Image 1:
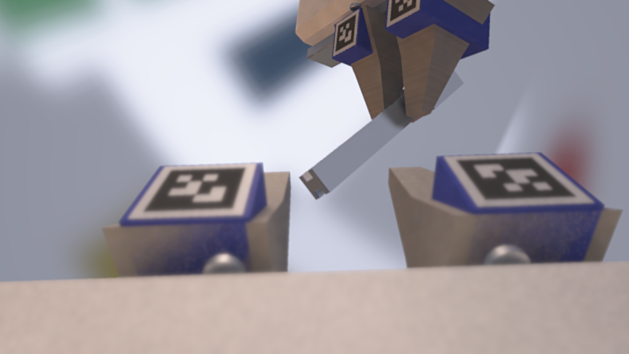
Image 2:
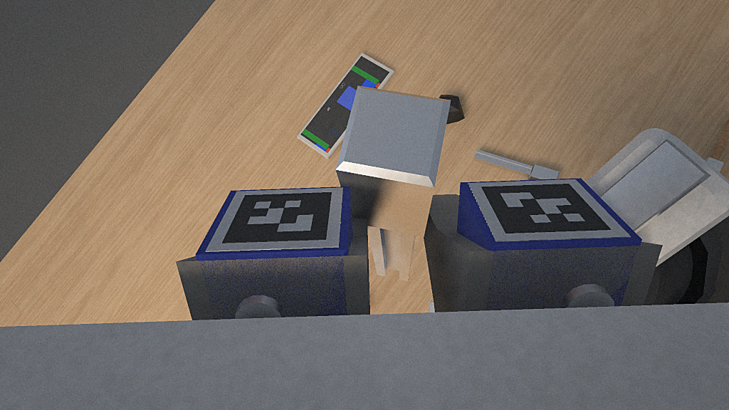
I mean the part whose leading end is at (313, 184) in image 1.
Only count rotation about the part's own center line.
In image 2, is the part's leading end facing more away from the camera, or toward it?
Away
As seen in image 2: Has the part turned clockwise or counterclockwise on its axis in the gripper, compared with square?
Clockwise
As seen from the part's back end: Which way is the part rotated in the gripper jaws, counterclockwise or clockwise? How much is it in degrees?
Clockwise, 14 degrees
